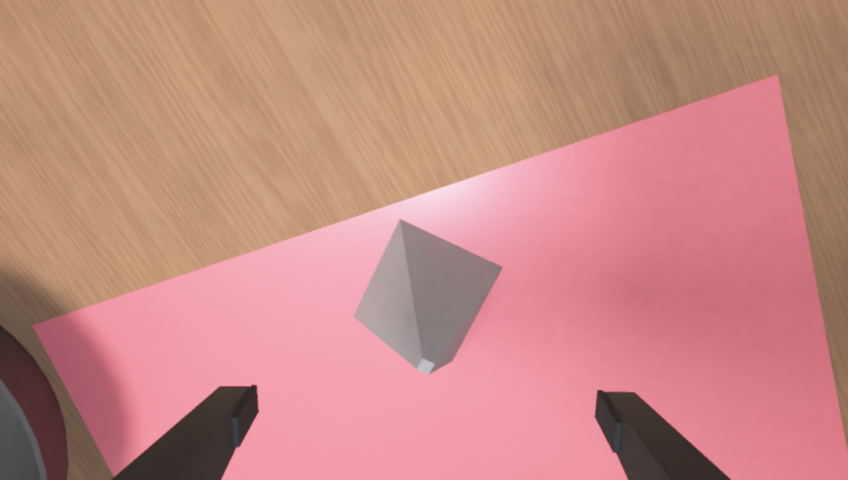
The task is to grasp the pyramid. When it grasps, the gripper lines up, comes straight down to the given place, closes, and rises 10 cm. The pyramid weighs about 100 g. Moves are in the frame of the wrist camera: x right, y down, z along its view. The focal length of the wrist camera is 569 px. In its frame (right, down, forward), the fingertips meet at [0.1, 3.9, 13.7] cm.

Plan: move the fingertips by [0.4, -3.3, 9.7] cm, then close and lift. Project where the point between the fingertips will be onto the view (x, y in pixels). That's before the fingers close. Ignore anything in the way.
[435, 254]

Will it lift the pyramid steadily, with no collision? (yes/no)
no

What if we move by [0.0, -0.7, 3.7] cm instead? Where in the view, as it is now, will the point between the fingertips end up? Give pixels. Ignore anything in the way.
[425, 342]
